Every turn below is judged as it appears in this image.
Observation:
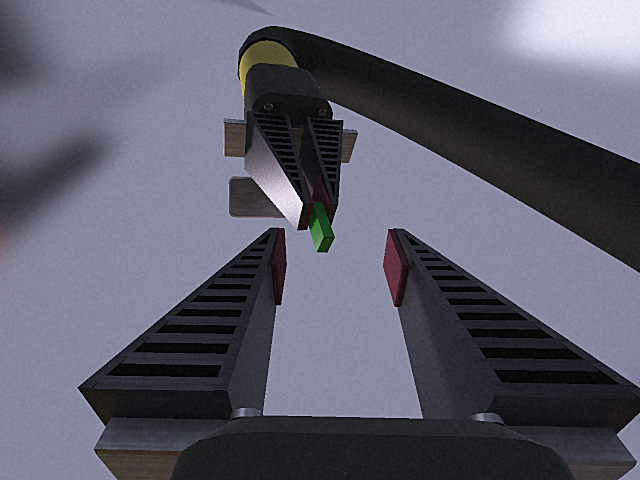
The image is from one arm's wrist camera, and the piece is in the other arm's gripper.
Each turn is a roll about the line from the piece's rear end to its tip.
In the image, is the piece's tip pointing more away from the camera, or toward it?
Toward
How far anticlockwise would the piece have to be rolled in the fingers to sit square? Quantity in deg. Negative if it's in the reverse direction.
7
